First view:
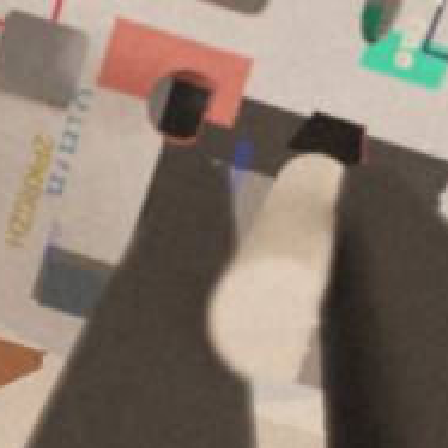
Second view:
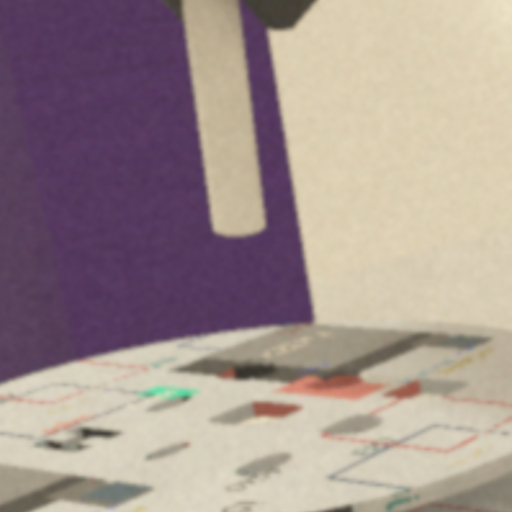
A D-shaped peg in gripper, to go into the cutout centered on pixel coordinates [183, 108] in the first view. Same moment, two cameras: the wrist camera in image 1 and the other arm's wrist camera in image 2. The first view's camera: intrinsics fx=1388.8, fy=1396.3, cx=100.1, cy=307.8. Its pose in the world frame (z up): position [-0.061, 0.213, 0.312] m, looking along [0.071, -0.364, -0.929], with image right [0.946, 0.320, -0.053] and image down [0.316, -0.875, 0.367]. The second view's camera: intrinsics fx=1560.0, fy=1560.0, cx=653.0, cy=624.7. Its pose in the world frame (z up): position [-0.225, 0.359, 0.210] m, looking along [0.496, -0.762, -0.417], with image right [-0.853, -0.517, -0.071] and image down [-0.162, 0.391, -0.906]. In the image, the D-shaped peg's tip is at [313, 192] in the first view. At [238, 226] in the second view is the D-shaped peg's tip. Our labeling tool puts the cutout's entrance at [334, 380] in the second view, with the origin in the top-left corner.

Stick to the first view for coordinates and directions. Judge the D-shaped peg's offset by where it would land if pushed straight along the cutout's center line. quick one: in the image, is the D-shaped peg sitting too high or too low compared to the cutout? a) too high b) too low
b
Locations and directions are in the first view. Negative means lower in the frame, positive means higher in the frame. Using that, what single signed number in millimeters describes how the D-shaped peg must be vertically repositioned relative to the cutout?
+3.1 mm
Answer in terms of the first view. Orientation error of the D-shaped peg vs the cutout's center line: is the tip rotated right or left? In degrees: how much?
Right, 8°
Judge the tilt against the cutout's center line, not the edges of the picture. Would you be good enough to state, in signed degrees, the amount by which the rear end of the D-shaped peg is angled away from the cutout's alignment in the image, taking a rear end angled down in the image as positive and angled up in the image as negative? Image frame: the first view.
-9°
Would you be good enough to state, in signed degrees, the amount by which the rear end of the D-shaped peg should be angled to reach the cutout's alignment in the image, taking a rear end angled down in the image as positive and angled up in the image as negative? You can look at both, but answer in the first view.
+9°
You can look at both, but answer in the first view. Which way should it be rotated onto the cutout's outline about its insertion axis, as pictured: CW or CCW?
CW
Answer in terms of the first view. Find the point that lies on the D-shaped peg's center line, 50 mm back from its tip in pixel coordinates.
[286, 282]
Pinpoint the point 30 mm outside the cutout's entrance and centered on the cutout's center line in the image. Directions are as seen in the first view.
[184, 176]
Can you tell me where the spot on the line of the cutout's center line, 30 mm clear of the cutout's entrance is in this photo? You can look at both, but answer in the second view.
[305, 193]
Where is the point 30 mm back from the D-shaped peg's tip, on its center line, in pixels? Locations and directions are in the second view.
[213, 33]
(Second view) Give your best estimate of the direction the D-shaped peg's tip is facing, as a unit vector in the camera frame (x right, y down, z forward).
[-0.03, 0.82, 0.58]
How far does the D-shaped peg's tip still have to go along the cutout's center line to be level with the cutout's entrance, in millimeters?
24.8 mm
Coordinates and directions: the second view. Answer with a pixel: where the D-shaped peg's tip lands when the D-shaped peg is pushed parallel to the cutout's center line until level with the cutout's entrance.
[265, 375]
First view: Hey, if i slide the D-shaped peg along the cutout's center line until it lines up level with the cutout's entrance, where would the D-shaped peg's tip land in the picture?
[295, 134]
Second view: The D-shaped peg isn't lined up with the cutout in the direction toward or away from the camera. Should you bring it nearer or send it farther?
Nearer
